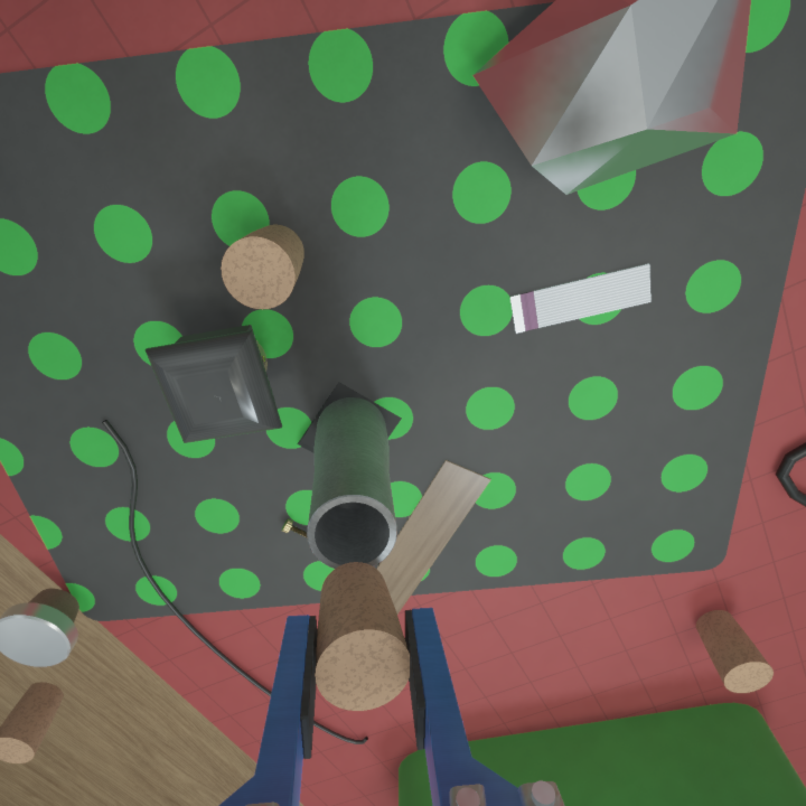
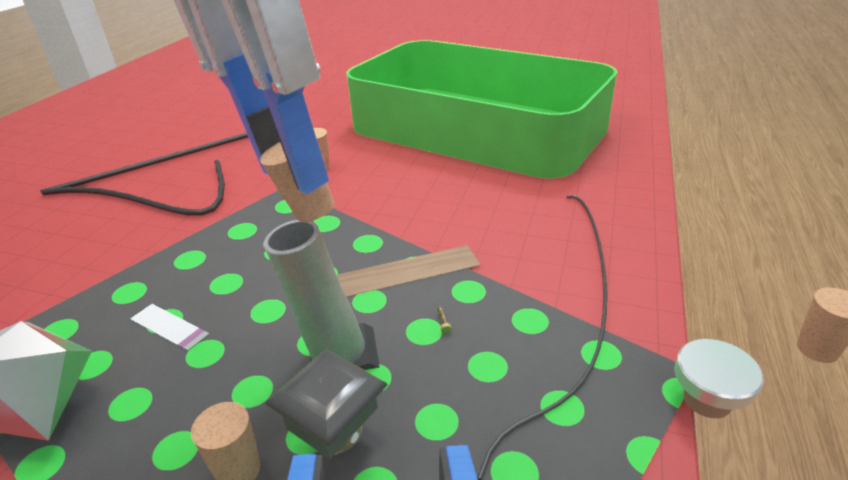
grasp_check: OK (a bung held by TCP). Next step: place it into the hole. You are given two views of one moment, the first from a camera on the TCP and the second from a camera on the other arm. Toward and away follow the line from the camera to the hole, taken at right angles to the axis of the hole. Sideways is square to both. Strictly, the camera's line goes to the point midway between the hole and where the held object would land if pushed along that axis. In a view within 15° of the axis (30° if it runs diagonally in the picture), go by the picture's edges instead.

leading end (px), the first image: [353, 591]
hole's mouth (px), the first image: [352, 534]
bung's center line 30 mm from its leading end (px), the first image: [361, 654]
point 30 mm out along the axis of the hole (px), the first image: [352, 596]
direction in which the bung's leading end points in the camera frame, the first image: [-0.16, -0.26, 0.95]
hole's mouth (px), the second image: [291, 235]
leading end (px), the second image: [315, 209]
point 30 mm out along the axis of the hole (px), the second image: [270, 187]
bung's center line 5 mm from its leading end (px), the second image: [311, 202]
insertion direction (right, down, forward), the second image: [0.19, 0.79, 0.59]
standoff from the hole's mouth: 5.8 mm
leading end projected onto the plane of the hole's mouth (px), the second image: [318, 218]
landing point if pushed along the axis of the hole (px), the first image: [353, 579]

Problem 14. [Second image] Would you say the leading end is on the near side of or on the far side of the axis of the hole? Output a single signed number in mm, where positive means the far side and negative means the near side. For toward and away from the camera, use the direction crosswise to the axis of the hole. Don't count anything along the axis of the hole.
+6.8

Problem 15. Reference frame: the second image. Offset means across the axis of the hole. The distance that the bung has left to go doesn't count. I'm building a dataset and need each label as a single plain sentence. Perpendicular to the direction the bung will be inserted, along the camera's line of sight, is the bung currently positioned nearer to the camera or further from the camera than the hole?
It is positioned further from the camera.

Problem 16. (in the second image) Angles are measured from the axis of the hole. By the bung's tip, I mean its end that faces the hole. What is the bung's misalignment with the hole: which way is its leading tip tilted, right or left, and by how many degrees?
Right, 6.1 degrees
